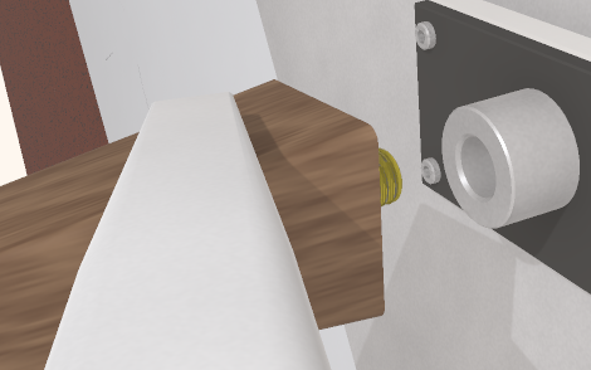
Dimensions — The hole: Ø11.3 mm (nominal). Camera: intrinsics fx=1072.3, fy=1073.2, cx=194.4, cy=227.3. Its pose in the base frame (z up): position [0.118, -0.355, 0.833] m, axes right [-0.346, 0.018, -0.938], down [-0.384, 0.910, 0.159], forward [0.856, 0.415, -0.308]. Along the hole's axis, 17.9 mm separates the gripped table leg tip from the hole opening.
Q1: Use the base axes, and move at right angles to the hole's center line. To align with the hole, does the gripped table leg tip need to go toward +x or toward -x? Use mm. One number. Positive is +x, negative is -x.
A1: 0.5
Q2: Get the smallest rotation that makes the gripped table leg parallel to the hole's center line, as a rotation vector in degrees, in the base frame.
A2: [-2, 5, -1]
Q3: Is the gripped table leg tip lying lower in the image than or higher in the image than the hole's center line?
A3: higher
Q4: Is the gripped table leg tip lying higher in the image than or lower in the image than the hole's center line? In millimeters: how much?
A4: higher, 3.3 mm
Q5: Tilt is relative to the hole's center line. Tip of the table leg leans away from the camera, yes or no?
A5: Yes
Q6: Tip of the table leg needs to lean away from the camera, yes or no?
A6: No
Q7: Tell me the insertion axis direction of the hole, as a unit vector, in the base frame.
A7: [0.00, -0.13, -0.99]
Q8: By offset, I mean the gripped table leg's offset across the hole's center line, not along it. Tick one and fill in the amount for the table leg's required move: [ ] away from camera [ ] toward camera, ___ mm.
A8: Away from camera, 2.4 mm
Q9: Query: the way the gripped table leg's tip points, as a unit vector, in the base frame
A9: [0.09, -0.09, -0.99]
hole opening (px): (475, 168)
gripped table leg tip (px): (386, 174)
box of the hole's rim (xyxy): [457, 137, 493, 198]
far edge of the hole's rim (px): (459, 172)
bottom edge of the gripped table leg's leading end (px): (395, 201)
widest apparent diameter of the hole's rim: 63 px
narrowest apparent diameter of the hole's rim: 32 px
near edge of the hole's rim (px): (491, 163)
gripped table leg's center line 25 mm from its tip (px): (259, 214)
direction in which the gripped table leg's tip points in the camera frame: [0.90, -0.28, 0.35]
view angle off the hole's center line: 60 degrees
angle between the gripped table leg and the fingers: 65 degrees
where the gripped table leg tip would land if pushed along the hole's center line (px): (476, 148)
